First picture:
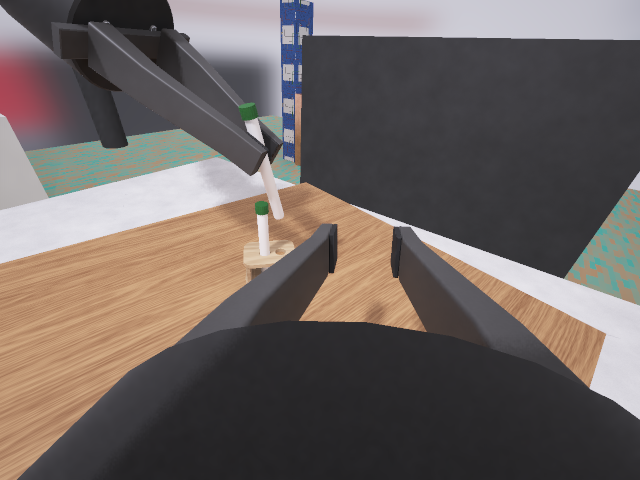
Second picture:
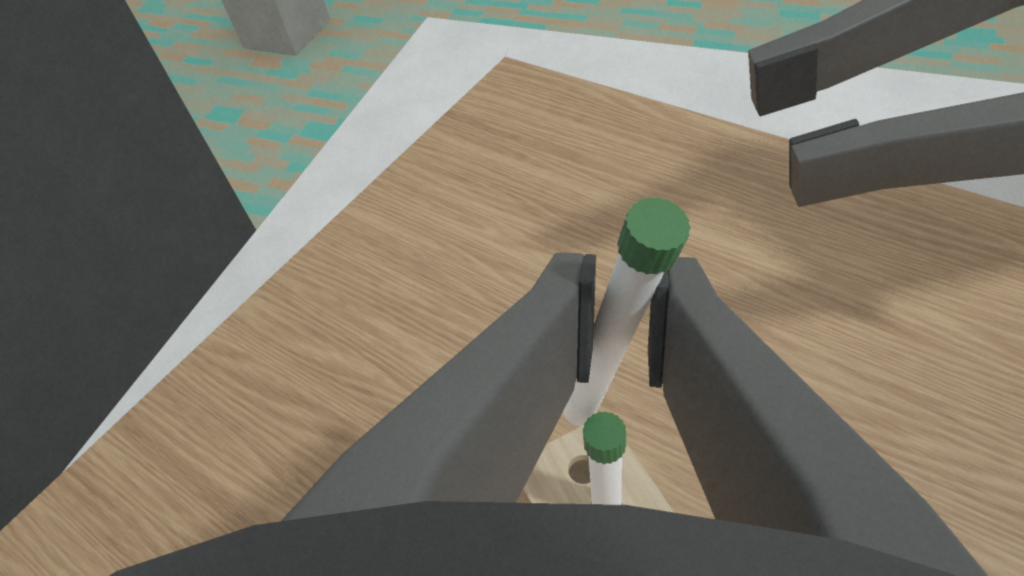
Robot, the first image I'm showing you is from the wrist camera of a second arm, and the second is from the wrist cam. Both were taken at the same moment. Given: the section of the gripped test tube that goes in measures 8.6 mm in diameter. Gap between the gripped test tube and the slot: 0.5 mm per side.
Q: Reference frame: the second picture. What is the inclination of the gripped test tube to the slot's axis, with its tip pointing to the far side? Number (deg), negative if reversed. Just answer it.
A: 9
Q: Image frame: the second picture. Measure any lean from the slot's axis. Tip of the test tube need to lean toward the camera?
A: Yes
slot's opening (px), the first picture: [280, 251]
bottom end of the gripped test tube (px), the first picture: [279, 216]
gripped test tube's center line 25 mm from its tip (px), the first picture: [271, 190]
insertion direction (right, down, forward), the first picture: [-0.05, 0.83, 0.55]
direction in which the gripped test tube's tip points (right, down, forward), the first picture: [0.14, 0.74, 0.65]
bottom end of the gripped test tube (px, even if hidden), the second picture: [578, 412]
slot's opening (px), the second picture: [583, 469]
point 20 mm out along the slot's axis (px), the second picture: [580, 439]
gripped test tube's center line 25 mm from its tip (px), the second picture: [594, 375]
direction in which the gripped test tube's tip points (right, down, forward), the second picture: [-0.06, 0.50, 0.86]
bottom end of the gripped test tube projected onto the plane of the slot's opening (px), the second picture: [583, 469]
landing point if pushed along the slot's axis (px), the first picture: [280, 251]
